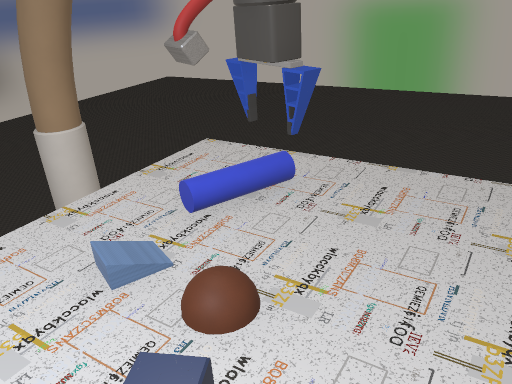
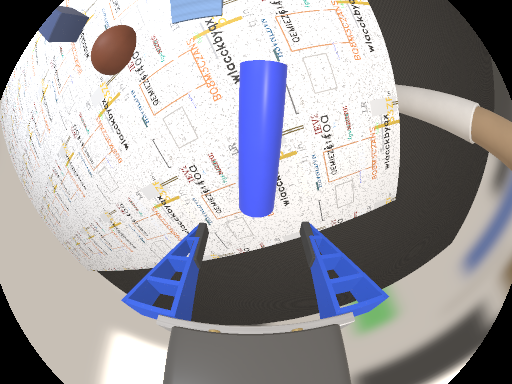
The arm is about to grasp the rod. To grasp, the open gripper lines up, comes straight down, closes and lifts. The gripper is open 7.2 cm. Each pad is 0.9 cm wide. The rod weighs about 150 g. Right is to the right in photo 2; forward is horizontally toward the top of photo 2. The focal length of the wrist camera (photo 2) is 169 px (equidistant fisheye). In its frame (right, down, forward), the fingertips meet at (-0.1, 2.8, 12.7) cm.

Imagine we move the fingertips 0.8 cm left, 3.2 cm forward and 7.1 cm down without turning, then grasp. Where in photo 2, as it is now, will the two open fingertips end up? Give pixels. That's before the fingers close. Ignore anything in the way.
(211, 155) and (281, 154)

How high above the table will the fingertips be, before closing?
0.5 cm

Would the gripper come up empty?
No.

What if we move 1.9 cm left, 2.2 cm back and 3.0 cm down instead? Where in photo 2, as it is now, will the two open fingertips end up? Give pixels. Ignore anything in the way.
(199, 222) and (271, 222)

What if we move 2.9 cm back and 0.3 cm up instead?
(213, 253) and (295, 252)

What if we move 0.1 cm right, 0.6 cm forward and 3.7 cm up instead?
(196, 262) and (314, 260)
